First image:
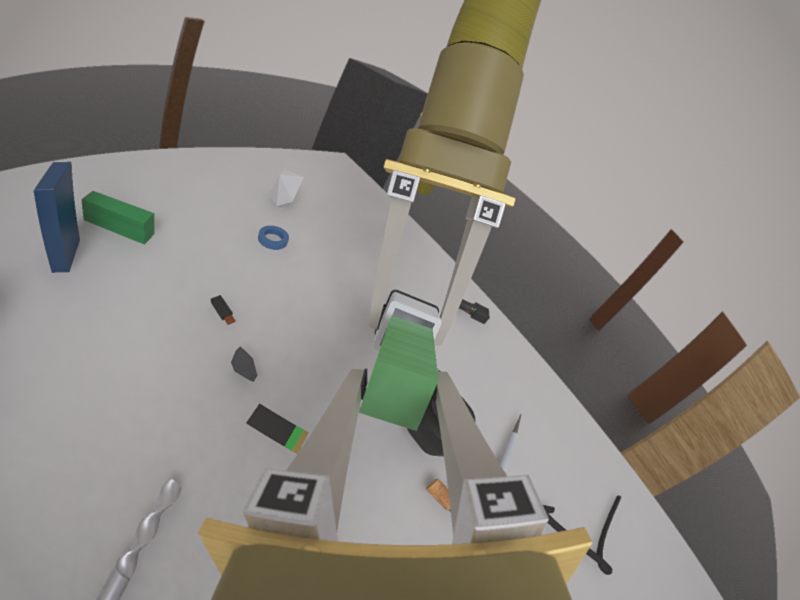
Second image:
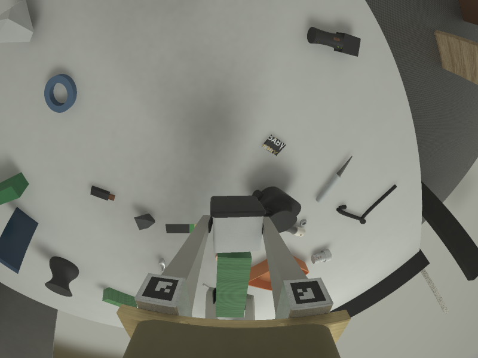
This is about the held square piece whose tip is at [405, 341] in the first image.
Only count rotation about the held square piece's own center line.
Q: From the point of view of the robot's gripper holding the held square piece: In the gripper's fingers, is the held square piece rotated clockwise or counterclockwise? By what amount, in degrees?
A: 17 deg clockwise
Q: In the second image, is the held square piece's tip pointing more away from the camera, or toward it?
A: toward
